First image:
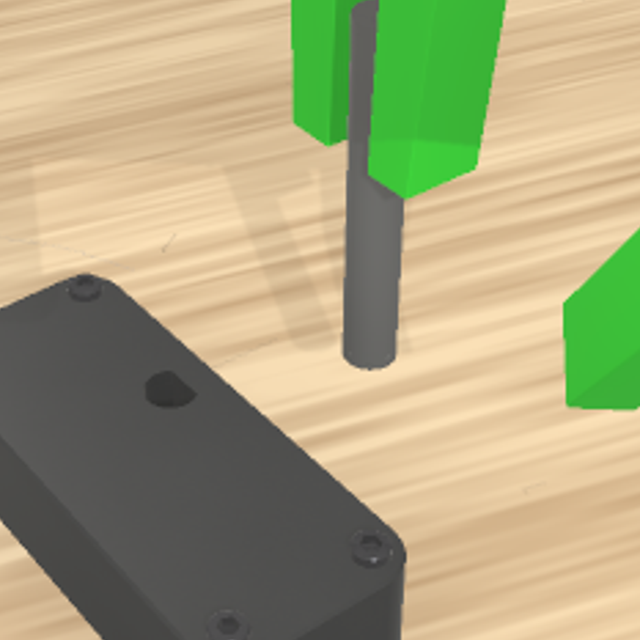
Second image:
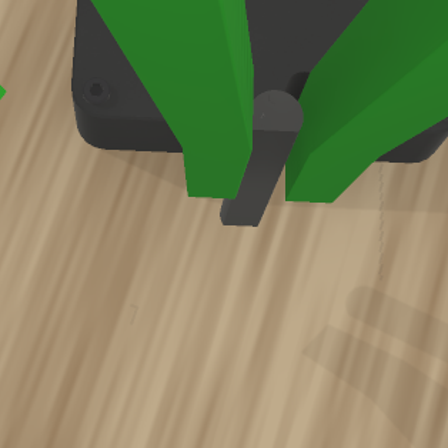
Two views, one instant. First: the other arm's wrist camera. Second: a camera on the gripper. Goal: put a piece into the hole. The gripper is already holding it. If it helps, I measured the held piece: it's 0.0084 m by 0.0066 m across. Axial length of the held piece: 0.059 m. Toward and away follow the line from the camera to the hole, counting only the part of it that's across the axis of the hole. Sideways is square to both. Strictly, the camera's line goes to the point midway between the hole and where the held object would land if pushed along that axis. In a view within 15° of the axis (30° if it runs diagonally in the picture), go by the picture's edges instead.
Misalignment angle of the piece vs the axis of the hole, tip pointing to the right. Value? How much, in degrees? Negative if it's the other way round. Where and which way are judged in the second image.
0
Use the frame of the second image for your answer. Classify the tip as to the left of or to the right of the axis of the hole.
left
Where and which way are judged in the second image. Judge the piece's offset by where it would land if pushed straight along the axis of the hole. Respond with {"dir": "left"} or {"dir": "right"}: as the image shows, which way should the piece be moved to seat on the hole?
{"dir": "right"}
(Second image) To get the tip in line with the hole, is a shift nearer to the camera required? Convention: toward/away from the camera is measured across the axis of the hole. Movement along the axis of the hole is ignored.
no
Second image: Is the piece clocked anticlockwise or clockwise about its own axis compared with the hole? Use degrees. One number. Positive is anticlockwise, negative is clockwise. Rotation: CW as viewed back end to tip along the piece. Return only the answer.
0
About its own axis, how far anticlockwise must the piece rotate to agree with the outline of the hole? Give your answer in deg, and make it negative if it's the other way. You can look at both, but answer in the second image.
0
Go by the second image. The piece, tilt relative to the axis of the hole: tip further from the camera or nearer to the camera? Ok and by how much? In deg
0 deg
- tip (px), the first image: (369, 352)
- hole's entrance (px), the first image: (170, 389)
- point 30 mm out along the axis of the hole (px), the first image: (160, 232)
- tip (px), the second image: (240, 214)
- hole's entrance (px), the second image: (305, 90)
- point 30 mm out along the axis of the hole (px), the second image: (328, 32)
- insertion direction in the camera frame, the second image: [-0.04, 0.31, 0.95]
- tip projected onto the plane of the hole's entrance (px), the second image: (239, 216)
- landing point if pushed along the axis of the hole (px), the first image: (369, 360)
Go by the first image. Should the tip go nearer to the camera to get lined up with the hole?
yes
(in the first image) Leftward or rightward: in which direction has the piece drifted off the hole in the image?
Rightward
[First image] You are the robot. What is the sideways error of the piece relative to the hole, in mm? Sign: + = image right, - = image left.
+30.7 mm
